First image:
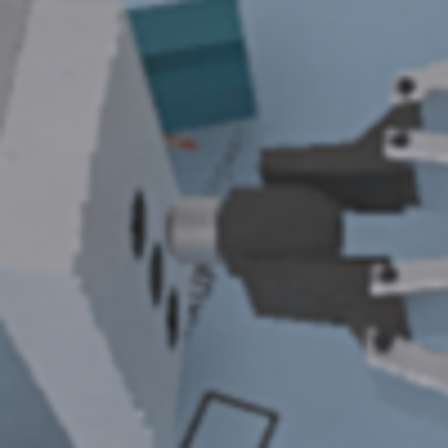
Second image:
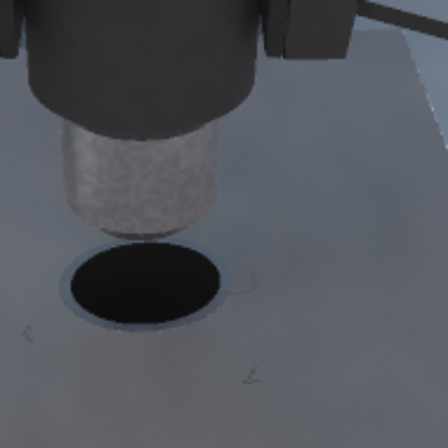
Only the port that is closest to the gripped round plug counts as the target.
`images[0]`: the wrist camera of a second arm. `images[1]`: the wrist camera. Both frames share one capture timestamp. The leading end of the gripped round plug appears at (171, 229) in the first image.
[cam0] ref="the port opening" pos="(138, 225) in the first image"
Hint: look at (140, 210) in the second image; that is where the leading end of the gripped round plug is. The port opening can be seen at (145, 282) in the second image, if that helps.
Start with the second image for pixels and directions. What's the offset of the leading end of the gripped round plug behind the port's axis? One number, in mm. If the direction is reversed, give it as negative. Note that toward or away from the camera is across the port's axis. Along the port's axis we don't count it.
2
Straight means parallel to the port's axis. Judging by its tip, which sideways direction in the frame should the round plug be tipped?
Right
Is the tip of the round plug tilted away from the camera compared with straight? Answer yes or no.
yes
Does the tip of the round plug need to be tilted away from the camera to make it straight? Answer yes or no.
no
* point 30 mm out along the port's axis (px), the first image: (273, 228)
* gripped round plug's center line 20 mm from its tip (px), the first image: (259, 232)
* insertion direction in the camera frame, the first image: [-1.00, 0.01, 0.04]
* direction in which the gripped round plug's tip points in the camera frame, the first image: [-0.99, 0.01, 0.11]
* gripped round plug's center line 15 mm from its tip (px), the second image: (141, 63)
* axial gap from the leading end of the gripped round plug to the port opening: 7 mm
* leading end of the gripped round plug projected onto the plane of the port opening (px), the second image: (143, 272)
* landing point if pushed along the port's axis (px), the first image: (140, 228)
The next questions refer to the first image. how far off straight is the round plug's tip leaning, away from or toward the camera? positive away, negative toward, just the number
+4°
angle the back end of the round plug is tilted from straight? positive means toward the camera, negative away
+4°
